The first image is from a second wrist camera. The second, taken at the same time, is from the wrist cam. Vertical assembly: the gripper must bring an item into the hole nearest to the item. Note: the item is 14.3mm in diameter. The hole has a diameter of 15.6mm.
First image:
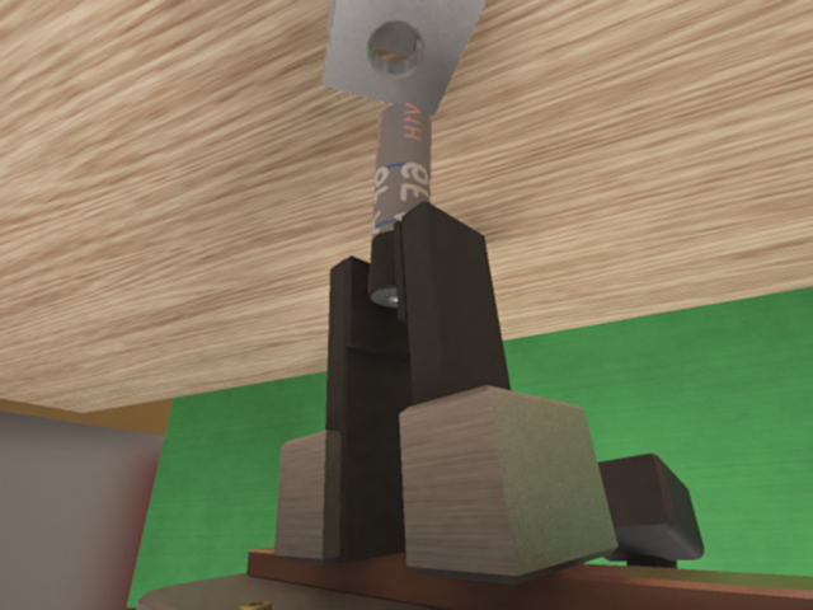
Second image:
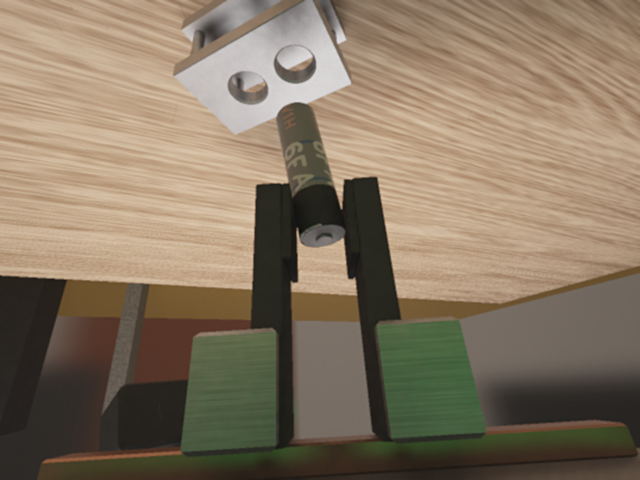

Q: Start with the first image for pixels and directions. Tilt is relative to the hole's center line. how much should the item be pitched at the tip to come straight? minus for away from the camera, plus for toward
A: -7.9°
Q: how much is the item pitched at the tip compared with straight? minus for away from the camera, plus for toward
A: +7.9°
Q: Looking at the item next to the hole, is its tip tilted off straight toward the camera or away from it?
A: Its tip is tilted off toward the camera.
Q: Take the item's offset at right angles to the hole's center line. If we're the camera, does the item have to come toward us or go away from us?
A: toward us
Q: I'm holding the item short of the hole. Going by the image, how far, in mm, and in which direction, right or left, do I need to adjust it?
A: 1.5 mm, left
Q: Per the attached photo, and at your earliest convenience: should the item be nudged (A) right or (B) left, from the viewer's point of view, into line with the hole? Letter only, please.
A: B
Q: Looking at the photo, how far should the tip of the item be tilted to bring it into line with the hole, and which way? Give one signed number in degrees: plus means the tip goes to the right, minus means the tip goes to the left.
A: -3.8°
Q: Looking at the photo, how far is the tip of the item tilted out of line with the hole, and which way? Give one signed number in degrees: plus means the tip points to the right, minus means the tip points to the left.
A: 3.8°
